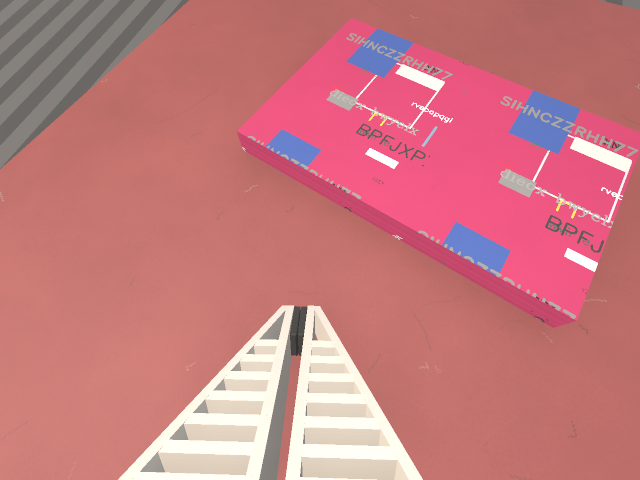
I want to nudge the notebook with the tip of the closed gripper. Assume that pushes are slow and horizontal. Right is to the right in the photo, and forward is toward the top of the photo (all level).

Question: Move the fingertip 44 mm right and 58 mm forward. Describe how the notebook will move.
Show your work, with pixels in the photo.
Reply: The push goes from (301, 316) to (406, 180).
In the photo, it goes mostly up.
The center of mass is at (432, 142).
The push's line passes through the center of mass.
Pushing up, through the center of mass, slides it with almost no turn.
Answer: It slides along with almost no turn.
